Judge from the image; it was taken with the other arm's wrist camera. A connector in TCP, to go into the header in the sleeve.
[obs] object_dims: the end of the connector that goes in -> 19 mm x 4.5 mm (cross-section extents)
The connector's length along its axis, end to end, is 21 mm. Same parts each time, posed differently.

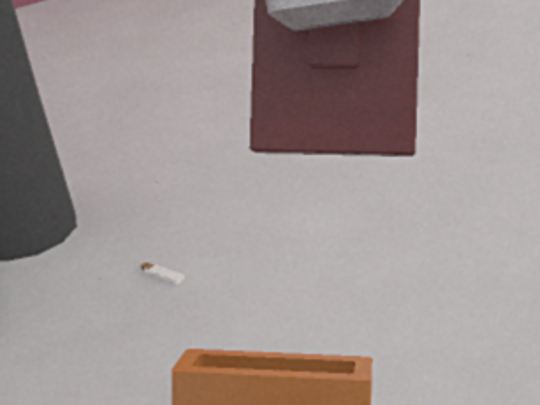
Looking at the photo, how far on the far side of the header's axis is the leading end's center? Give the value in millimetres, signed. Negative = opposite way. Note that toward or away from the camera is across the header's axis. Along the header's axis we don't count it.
-1.0

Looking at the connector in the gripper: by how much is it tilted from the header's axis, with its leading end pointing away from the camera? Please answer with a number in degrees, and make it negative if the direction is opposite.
-8

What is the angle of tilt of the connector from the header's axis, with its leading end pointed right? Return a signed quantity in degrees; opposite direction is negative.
-1

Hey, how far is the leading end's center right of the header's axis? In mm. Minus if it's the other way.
+6.6

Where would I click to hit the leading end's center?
(332, 154)

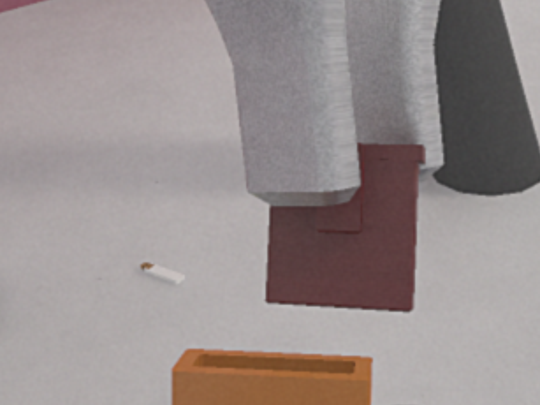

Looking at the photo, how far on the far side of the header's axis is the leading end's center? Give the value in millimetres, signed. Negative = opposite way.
+9.2

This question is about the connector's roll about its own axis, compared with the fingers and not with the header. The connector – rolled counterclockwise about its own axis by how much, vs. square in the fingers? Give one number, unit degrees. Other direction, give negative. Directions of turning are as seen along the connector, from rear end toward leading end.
+29

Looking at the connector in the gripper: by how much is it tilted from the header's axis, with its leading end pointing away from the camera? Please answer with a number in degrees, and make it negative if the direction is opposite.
-11

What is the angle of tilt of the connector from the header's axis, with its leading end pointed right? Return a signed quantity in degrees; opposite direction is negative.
-2

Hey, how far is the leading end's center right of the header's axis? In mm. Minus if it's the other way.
+8.0

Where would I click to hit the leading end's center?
(339, 307)

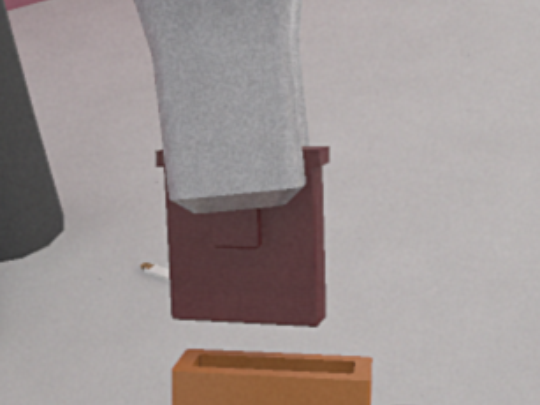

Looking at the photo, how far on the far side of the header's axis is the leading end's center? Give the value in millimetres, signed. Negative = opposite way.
+2.9

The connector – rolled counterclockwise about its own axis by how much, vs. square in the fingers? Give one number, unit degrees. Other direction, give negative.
-11

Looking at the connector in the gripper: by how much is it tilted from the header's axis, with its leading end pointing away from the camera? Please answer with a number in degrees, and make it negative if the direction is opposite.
0

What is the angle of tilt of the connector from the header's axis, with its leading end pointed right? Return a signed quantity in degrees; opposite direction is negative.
+2

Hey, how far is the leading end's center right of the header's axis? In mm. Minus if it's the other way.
-3.2

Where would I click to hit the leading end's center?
(248, 319)

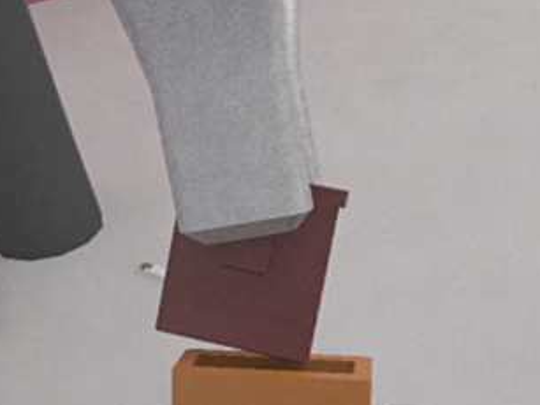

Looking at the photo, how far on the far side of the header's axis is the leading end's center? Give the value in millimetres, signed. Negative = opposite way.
+1.7

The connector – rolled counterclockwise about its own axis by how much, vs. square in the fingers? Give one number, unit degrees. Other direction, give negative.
0

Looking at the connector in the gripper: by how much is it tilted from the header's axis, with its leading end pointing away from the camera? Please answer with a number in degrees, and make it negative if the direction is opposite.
-4

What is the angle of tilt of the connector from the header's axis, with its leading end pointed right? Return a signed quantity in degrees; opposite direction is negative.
-11

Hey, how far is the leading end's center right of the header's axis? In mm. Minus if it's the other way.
-5.1

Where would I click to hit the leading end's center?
(232, 344)

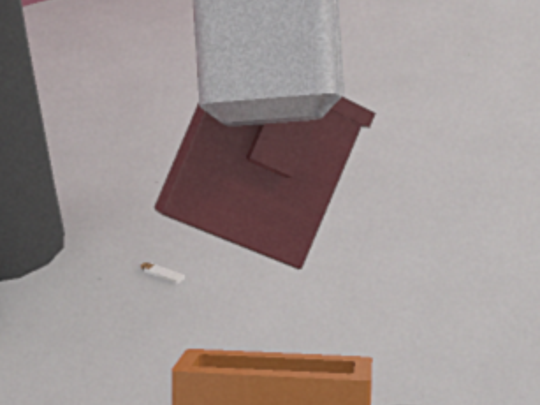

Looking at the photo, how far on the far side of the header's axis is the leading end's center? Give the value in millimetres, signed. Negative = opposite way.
+0.3

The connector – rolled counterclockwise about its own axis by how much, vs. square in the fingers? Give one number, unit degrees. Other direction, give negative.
+28

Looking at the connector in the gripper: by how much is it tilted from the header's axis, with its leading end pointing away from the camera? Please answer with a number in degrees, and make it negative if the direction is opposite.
-8

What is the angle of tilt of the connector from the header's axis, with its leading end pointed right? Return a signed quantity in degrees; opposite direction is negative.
-23

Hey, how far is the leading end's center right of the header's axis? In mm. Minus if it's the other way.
-5.6

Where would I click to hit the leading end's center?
(228, 240)

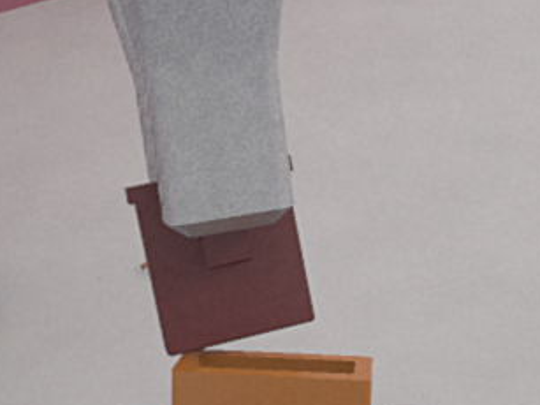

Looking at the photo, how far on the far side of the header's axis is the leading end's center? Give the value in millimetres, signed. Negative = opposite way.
+4.9

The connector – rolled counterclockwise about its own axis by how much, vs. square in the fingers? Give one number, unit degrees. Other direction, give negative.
0

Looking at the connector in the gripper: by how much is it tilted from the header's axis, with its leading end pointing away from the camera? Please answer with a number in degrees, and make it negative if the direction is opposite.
-3

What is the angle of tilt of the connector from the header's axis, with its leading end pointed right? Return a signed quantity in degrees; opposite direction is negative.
+12

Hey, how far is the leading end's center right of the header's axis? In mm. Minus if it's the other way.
-4.2

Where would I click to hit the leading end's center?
(240, 335)

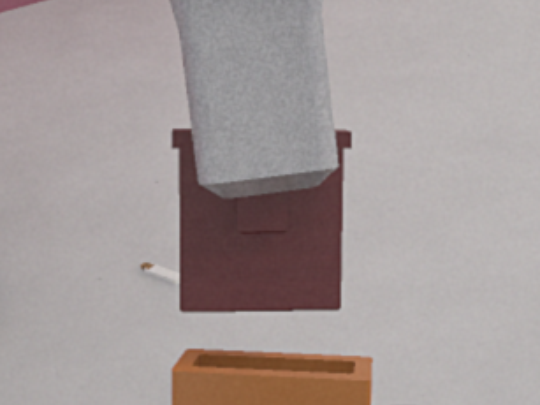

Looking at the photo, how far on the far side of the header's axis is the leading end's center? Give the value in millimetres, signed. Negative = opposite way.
-0.4

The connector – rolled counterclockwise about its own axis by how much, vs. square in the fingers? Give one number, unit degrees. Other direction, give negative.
0

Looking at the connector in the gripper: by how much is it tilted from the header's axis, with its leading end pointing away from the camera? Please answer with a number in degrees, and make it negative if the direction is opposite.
0

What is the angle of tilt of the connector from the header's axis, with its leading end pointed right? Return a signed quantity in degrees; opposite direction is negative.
0

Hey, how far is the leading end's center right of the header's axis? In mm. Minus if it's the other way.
-1.8

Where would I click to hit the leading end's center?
(259, 307)

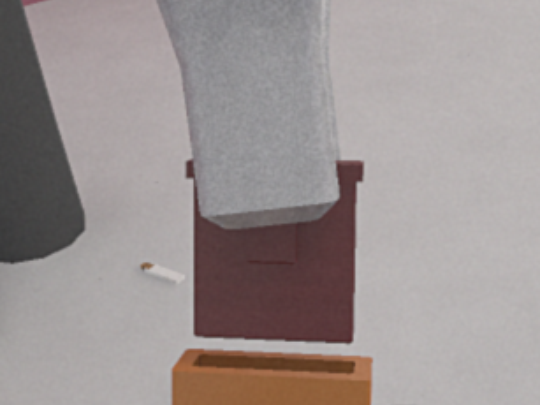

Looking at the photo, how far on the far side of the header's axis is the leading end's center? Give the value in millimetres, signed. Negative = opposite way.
0.0

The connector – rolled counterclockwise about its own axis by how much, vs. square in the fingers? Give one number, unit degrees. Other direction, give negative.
0

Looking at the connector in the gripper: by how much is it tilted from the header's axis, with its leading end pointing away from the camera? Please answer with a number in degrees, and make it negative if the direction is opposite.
0

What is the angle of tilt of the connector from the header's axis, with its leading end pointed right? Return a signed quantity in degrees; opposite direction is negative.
0

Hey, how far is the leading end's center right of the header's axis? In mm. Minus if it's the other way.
0.0

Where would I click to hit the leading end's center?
(274, 335)
